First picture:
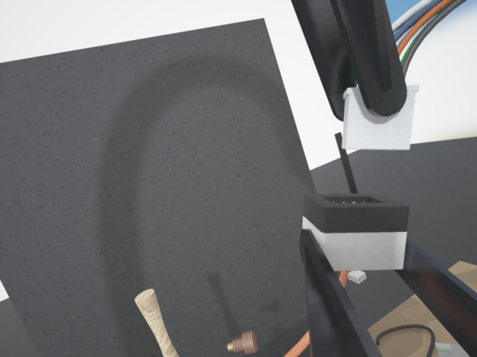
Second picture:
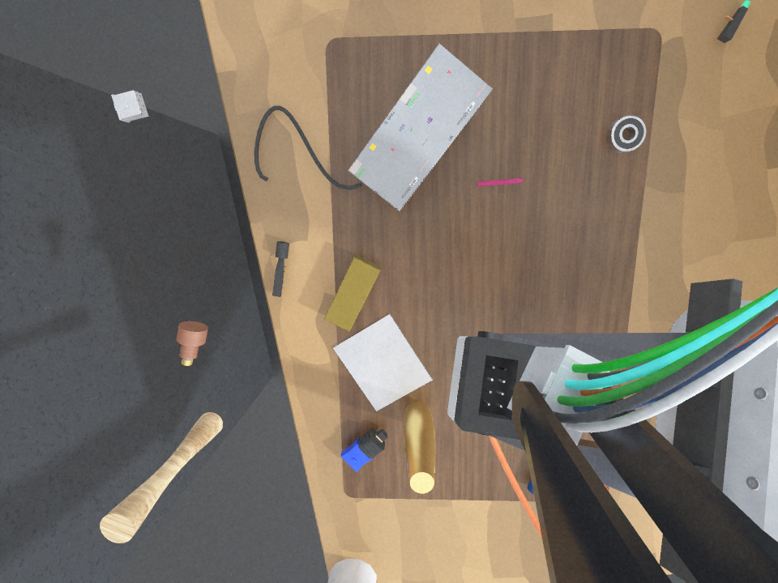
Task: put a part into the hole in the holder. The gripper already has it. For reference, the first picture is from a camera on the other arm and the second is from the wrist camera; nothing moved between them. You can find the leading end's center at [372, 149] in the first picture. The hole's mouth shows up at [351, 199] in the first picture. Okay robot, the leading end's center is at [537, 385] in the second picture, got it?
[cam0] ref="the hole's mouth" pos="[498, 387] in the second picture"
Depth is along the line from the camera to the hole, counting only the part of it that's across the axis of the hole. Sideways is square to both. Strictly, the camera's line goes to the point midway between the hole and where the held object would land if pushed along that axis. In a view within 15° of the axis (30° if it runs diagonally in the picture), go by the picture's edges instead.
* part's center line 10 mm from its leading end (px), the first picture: [375, 121]
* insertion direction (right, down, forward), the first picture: [0.00, 0.99, 0.14]
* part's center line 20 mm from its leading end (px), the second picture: [570, 395]
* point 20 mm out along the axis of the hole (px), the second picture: [519, 396]
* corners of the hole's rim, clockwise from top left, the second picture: [486, 355], [518, 360], [511, 420], [478, 415]
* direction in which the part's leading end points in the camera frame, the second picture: [-0.03, 0.11, 0.99]
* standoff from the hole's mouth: 20.0 mm
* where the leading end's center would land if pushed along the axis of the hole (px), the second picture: [514, 378]
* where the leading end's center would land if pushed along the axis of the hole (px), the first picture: [368, 202]
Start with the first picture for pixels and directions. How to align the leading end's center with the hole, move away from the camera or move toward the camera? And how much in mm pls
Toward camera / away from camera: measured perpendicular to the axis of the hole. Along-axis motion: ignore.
away, 2.5 mm
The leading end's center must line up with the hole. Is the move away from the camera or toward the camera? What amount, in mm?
away, 2.5 mm
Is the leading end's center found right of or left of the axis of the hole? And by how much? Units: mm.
right, 5.9 mm
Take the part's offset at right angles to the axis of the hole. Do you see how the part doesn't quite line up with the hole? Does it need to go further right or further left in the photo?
It needs to go further left.
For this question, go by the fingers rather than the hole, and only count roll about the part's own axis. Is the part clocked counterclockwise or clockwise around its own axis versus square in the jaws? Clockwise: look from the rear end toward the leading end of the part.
clockwise
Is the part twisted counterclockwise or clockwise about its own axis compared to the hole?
clockwise
